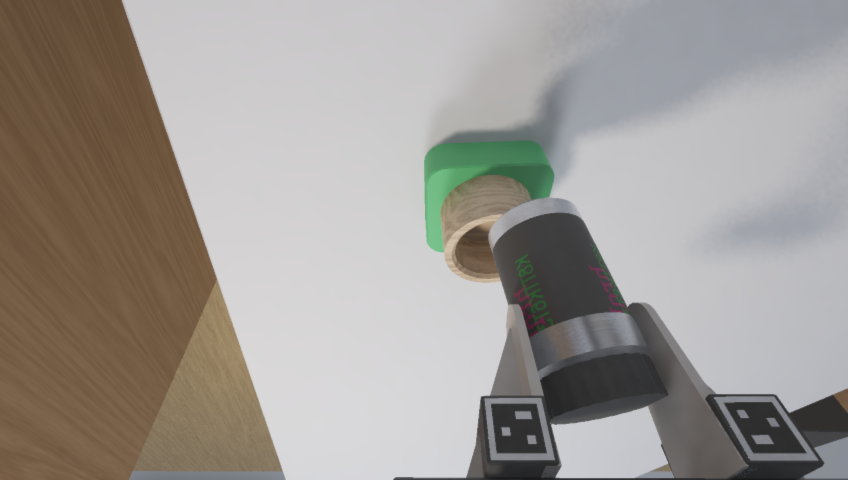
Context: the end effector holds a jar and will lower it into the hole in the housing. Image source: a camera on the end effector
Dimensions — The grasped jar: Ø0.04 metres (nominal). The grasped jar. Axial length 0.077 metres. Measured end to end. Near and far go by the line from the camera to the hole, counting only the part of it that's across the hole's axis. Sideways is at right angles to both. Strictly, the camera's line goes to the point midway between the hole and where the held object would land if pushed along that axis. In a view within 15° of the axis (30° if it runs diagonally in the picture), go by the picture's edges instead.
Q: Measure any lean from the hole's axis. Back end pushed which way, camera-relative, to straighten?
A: Toward the camera.
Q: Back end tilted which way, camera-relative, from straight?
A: Away from the camera.
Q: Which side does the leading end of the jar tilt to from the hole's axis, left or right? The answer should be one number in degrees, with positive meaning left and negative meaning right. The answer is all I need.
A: 3
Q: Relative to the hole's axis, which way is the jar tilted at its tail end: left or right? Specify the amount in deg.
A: 3° right
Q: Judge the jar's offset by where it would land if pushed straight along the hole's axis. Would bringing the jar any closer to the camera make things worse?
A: Yes
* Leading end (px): (531, 225)
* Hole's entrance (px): (494, 251)
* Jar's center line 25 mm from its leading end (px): (550, 273)
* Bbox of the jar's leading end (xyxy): [491, 197, 572, 248]
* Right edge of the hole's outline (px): (534, 241)
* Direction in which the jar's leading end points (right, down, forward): [-0.15, -0.80, 0.58]
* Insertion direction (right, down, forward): [-0.04, -0.72, 0.70]
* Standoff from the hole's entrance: 13 mm
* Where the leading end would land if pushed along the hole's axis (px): (525, 206)
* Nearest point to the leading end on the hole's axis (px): (498, 270)
